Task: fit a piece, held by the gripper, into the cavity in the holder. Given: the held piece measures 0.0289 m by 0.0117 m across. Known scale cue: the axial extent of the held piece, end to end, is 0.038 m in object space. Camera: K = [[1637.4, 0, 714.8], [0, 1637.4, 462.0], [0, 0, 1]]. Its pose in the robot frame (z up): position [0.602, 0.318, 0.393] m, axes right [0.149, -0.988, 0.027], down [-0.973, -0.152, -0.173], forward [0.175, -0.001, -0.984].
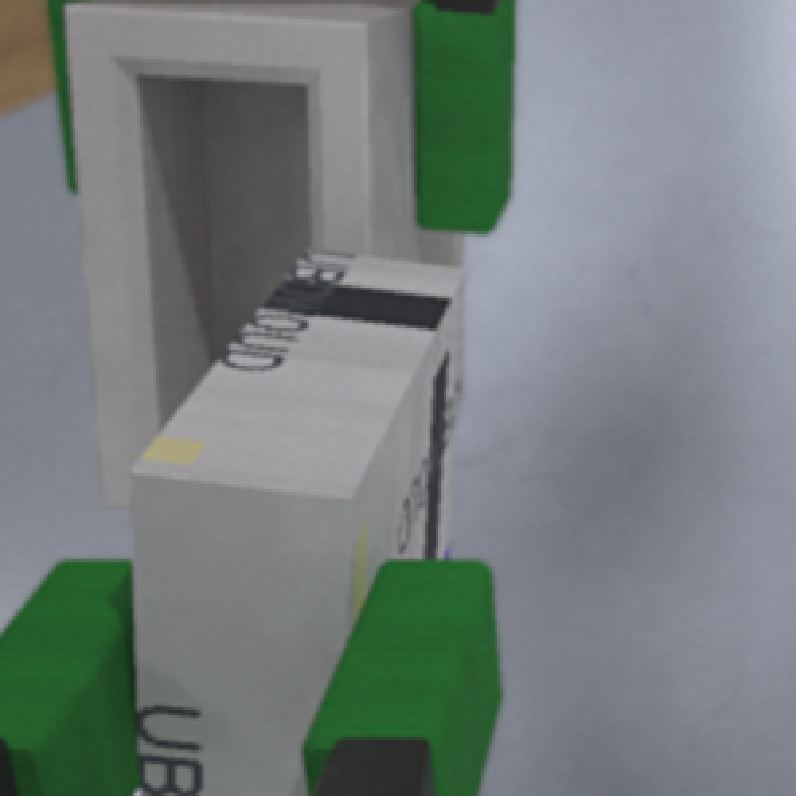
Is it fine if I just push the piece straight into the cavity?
Not yet. Swing the piece's back end 6.0° toward the top of the picture, pivoting on its leading end. Roll it 4.3° counterclockwise, as seen from its back end. Shift the piece 12.2 mm left and 11.6 mm toward the top of the picture. Then push it straight in.
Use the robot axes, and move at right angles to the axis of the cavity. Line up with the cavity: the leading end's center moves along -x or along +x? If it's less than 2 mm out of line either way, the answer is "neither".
+x
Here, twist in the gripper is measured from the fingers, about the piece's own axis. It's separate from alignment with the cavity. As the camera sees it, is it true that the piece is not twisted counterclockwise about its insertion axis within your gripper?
Yes
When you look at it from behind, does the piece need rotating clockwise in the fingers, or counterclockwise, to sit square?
counterclockwise
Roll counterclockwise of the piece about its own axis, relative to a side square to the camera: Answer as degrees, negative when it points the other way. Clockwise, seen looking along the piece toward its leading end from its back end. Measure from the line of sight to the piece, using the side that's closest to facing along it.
21.7
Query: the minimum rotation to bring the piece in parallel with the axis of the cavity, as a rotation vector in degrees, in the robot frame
[-2, 6, -1]
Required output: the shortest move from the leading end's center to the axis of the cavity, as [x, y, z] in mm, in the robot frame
[8.5, 13.7, 4.7]
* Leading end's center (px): (380, 436)
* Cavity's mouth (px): (225, 279)
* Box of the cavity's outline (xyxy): [130, 75, 313, 467]
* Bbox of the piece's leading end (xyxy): [301, 249, 467, 605]
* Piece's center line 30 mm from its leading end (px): (278, 637)
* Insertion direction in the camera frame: [0.05, -0.33, 0.94]
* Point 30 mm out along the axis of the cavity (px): (60, 388)
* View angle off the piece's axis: 27.1°
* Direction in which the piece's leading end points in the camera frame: [0.02, -0.42, 0.91]
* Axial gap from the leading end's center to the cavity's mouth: 3.2 mm
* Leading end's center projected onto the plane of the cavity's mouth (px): (390, 423)
